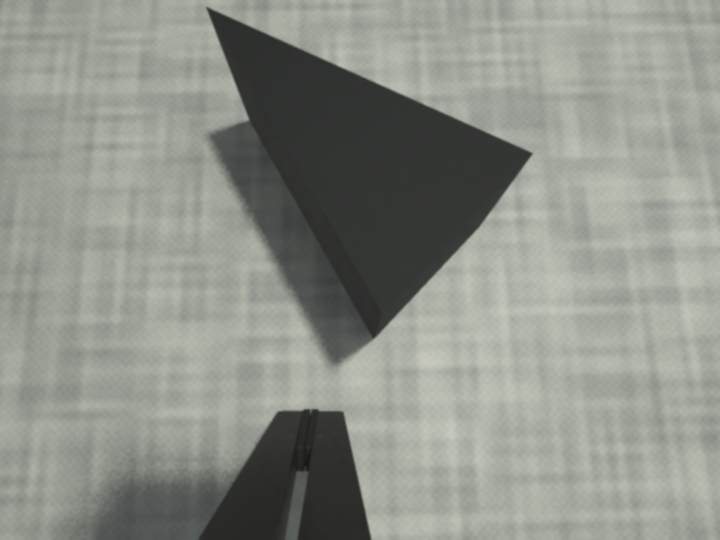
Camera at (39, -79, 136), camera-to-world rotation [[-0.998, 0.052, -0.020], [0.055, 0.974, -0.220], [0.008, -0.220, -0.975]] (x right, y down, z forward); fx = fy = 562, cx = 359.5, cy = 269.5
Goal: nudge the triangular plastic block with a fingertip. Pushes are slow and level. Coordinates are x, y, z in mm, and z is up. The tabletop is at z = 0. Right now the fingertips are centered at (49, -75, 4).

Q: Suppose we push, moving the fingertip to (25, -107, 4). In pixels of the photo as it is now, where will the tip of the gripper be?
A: (406, 274)

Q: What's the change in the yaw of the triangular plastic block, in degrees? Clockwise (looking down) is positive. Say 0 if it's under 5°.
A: -24
